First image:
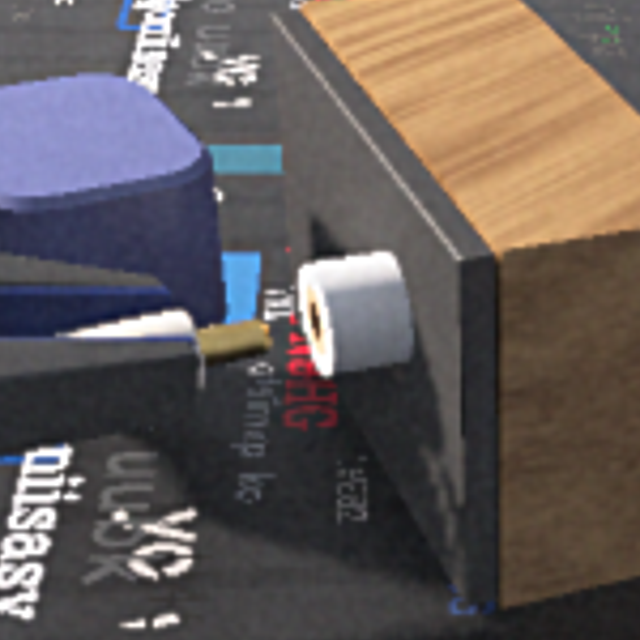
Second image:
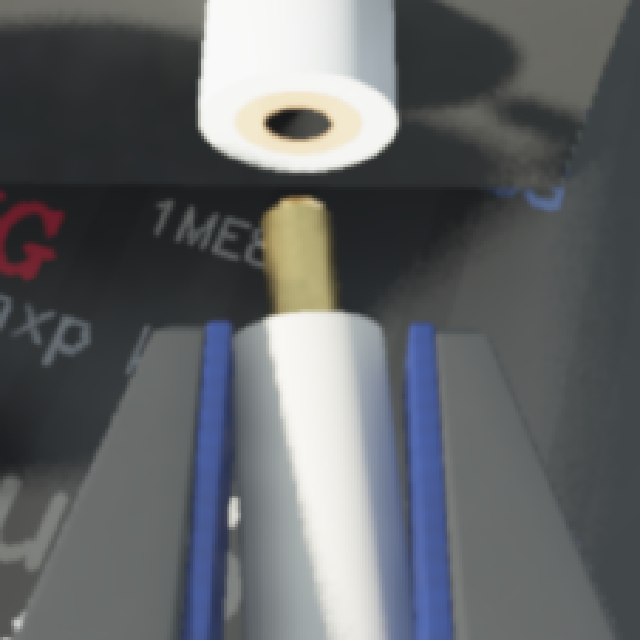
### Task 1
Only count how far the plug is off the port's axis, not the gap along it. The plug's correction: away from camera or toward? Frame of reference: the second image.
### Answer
Toward the camera.

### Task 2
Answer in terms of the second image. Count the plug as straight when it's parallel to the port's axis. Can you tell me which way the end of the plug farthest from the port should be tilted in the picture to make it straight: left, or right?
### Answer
Left
